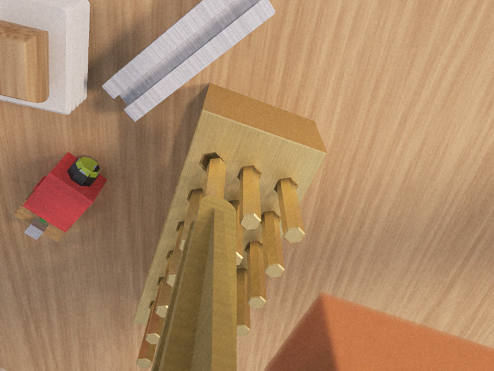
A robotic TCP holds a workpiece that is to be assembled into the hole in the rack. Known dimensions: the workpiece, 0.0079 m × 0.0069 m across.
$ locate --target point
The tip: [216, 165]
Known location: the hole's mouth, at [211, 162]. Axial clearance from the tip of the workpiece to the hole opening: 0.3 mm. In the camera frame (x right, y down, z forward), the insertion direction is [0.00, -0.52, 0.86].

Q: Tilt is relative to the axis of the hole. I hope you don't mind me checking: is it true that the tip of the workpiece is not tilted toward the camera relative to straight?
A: No

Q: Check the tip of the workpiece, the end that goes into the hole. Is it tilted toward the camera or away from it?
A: Toward the camera

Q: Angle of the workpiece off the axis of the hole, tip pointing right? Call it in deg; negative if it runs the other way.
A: -1

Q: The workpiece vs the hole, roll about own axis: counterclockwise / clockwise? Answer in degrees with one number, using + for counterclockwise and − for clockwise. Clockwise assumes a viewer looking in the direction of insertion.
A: -3

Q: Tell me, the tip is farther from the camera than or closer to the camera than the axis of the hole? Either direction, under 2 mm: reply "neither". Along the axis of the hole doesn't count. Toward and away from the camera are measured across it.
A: neither
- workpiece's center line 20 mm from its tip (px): [213, 191]
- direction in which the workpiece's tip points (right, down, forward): [-0.01, -0.55, 0.84]
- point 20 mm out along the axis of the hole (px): [207, 187]
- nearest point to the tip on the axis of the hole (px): [211, 163]
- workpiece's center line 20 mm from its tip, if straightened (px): [213, 190]
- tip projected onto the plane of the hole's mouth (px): [216, 164]
